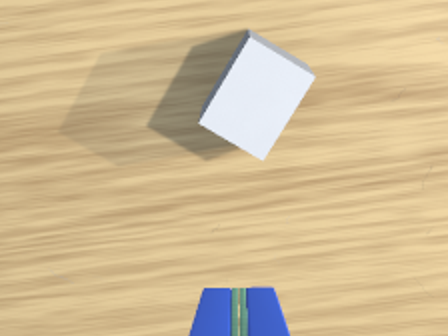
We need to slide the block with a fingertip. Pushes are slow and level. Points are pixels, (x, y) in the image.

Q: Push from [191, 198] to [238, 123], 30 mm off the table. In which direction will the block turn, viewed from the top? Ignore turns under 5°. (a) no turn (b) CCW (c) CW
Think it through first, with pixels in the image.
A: In the image, it goes mostly up.
The center of mass is at [255, 92]. Projected to the push's height, it's at [256, 98].
The push's line passes through the center of mass.
Pushing up, through the center of mass, slides it with almost no turn.
Answer: a
